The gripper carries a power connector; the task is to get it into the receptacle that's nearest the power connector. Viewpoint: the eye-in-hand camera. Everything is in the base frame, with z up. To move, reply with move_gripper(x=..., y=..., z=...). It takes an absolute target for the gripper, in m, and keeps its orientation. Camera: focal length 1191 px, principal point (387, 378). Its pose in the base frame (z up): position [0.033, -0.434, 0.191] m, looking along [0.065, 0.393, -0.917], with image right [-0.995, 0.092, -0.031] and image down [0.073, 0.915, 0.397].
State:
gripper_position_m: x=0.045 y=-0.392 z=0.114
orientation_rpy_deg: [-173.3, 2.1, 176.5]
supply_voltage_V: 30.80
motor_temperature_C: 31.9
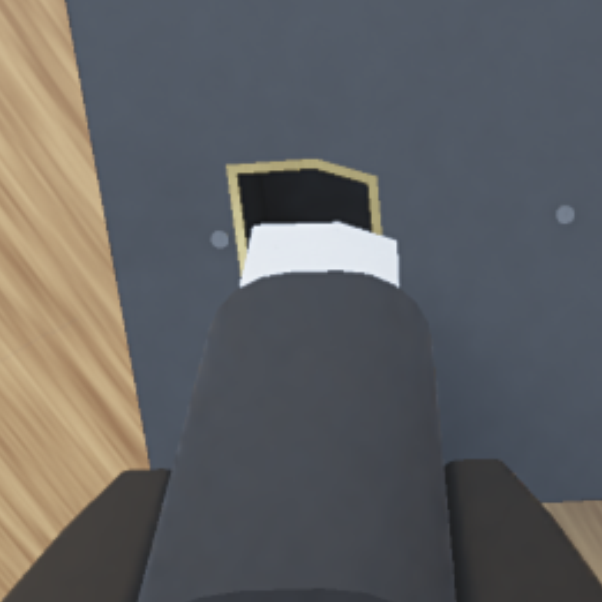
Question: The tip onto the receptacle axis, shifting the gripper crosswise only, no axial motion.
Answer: move_gripper(x=0.049, y=-0.393, z=0.114)
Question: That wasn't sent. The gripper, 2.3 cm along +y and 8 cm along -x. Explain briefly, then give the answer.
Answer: Now at x=0.045 y=-0.392 z=0.114
Move by x=-0.080 y=0.023 z=0.000
x: 0.045 - 0.080 = -0.035
y: -0.392 + 0.023 = -0.369
z: 0.114 + 0.000 = 0.114
=> move_gripper(x=-0.035, y=-0.369, z=0.114)
